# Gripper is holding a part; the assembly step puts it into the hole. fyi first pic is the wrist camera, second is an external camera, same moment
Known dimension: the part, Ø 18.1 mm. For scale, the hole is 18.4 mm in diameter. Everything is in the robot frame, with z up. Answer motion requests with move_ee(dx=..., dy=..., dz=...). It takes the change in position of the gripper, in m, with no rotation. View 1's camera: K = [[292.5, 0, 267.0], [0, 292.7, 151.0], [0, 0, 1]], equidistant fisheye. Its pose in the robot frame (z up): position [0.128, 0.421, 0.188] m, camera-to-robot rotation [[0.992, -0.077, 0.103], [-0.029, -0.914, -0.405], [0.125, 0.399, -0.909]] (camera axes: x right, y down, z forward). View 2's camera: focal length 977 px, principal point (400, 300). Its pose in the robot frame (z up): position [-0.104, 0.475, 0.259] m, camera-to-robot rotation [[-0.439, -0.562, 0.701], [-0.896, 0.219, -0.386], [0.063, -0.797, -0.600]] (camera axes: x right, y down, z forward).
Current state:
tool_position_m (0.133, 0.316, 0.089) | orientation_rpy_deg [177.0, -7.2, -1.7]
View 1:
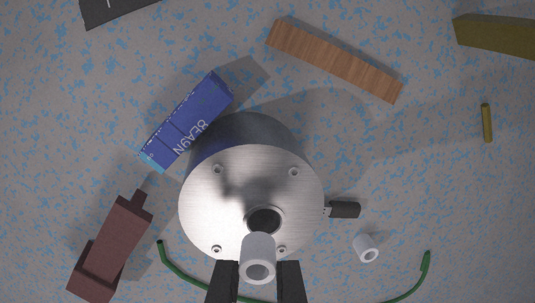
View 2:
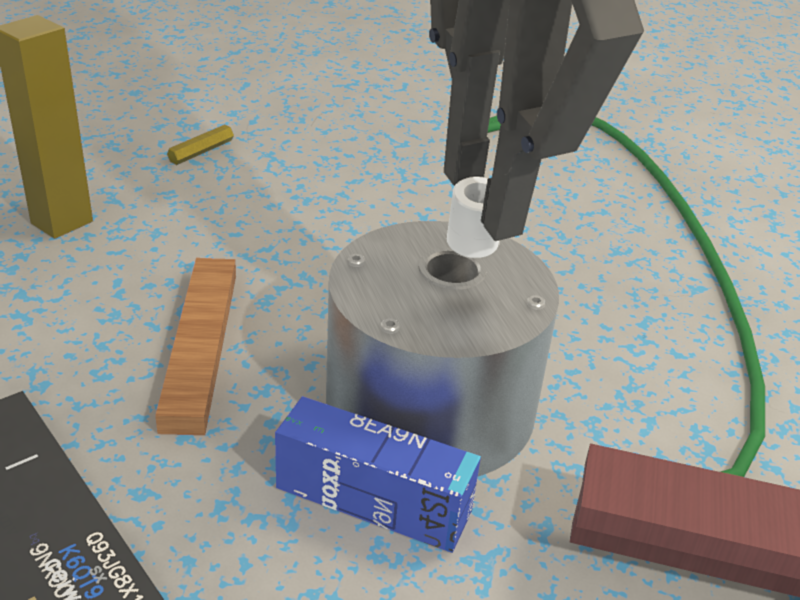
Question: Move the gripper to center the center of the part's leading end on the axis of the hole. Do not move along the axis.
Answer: move_ee(dx=0.005, dy=0.004, dz=0.000)

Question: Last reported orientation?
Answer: [177.0, -7.2, -1.7]
